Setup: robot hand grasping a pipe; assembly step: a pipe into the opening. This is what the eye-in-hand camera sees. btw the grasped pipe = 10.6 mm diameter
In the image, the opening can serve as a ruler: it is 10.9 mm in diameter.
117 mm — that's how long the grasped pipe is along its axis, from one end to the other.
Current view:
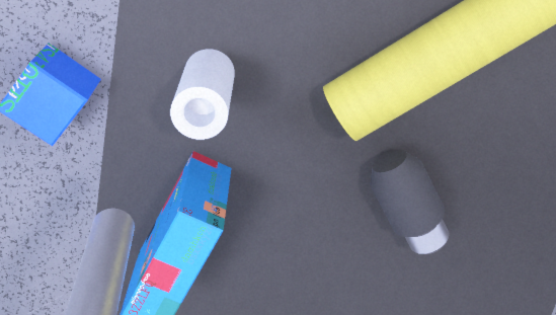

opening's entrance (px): (199, 113)
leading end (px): (113, 226)
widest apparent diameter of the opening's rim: 32 px
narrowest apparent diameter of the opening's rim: 29 px
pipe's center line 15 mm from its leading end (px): (104, 261)
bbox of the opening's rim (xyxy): [183, 98, 215, 127]
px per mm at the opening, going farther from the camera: 2.7
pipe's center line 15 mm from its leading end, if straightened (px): (99, 261)
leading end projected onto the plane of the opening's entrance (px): (155, 119)

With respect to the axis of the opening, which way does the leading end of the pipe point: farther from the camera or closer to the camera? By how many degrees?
2° farther

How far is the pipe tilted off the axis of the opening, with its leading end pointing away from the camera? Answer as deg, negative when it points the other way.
2

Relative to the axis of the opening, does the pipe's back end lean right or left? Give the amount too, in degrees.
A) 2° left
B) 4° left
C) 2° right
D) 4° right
D

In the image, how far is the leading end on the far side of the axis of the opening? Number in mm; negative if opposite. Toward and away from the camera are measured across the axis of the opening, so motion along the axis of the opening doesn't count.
6.9

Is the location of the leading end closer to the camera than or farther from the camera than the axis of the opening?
farther
